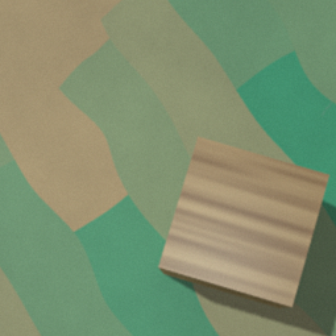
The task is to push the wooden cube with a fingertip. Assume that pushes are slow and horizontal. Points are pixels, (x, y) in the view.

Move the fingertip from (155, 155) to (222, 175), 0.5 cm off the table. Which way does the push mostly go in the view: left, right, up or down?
right

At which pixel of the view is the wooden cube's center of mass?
(240, 227)

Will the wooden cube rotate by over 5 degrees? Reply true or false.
true
